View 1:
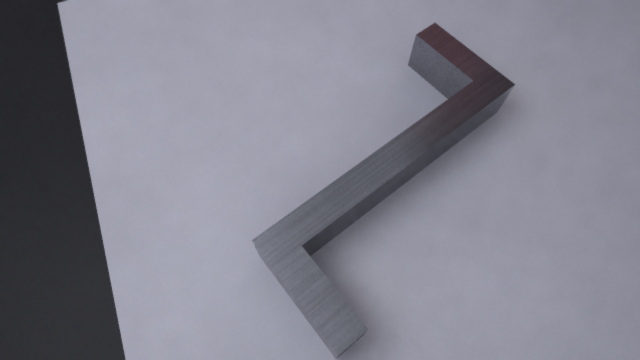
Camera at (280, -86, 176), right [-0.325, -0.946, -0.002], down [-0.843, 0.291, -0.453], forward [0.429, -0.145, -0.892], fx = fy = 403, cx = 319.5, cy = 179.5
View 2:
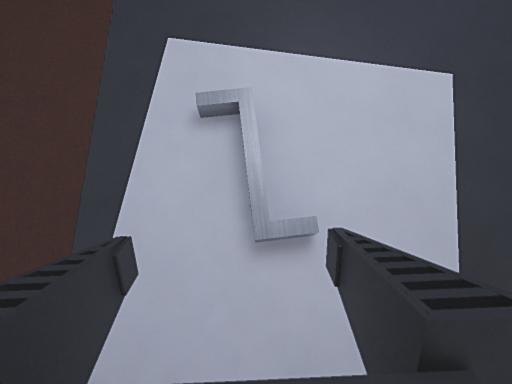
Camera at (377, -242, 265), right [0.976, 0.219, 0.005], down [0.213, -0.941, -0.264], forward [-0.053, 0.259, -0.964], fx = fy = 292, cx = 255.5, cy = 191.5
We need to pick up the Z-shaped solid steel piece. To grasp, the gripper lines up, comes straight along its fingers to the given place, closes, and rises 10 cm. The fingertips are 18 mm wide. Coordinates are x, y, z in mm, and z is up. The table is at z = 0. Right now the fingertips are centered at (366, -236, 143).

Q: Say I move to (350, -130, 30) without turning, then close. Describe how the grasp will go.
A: The fingers miss it, and close on air.
